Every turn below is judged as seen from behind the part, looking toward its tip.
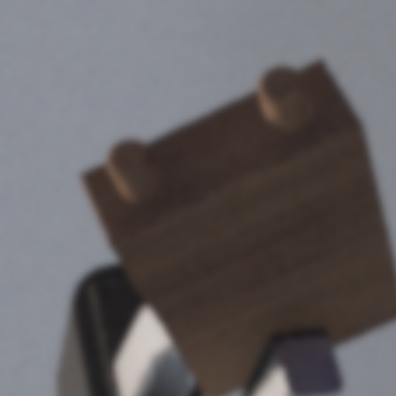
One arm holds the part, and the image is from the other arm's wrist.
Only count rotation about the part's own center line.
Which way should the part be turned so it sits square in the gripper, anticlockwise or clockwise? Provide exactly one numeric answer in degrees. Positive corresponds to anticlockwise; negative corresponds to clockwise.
10
